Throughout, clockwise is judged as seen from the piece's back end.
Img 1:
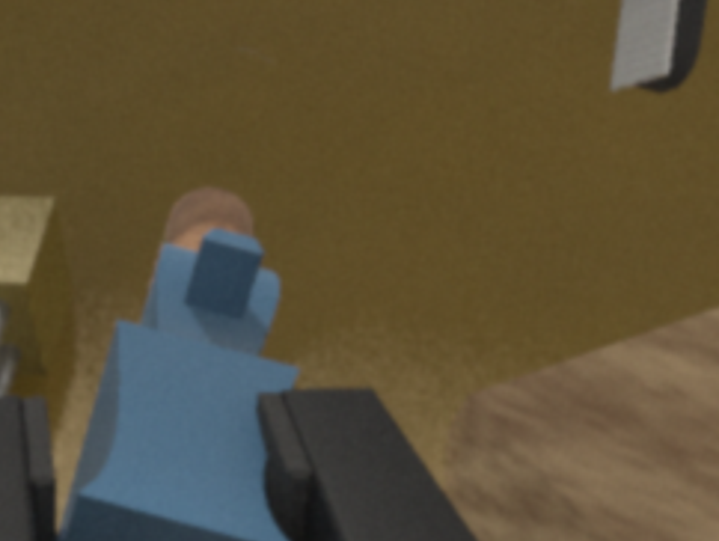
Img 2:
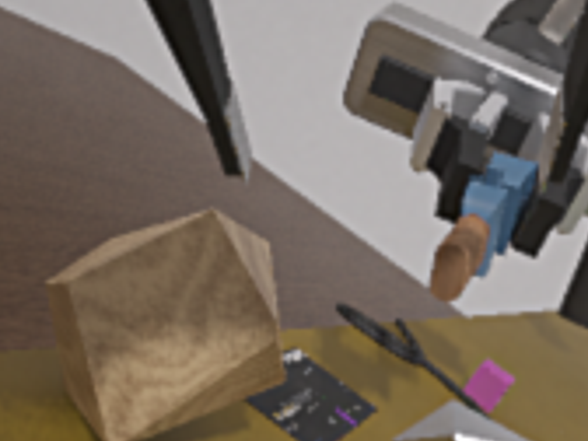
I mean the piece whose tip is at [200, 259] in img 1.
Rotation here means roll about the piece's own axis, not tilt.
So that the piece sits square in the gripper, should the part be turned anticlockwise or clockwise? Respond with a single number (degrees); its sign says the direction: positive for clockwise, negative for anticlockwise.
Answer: -13.2
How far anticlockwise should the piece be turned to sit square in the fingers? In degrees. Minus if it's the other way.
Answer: 13.2
